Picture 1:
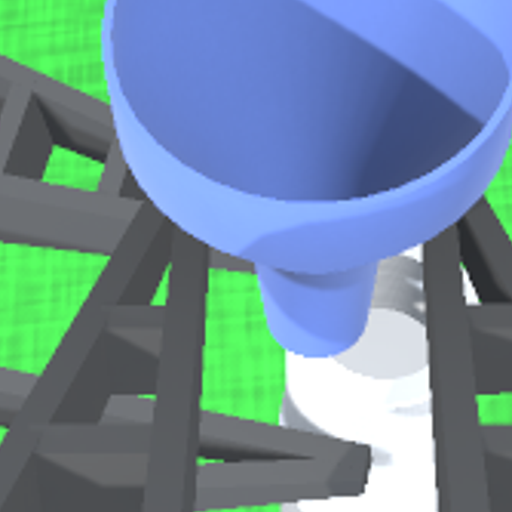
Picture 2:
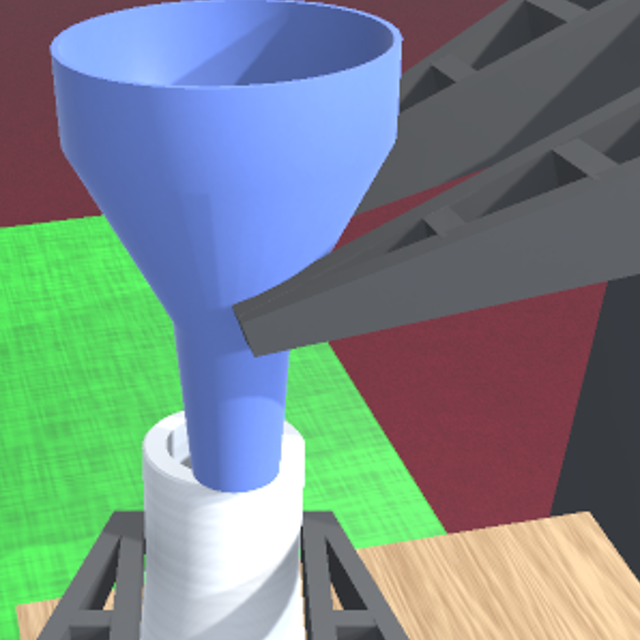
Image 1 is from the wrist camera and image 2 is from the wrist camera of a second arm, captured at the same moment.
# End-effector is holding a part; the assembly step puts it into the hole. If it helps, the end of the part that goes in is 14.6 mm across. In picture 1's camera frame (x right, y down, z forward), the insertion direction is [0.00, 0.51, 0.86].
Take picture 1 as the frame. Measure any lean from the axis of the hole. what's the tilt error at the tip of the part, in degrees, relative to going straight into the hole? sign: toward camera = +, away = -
+2°

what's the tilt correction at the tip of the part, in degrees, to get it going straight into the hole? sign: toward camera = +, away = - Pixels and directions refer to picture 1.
-2°

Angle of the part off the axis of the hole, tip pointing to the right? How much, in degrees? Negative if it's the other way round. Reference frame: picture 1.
0

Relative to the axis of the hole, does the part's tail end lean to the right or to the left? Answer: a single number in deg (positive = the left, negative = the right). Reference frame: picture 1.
0

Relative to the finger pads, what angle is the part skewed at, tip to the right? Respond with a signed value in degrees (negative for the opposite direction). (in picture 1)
0
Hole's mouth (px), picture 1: (383, 314)
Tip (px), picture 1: (317, 311)
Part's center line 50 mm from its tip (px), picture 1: (314, 57)
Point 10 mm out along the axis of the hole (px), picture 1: (386, 275)
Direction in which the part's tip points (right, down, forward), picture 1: [0.00, 0.54, 0.84]
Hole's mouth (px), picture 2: (223, 443)
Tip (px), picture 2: (235, 468)
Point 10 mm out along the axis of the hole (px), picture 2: (224, 379)
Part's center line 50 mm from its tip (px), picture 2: (226, 83)
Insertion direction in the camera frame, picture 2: [-0.01, 0.82, 0.57]
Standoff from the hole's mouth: 0.6 mm
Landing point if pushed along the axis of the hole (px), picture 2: (235, 472)
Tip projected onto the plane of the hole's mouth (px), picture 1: (317, 313)
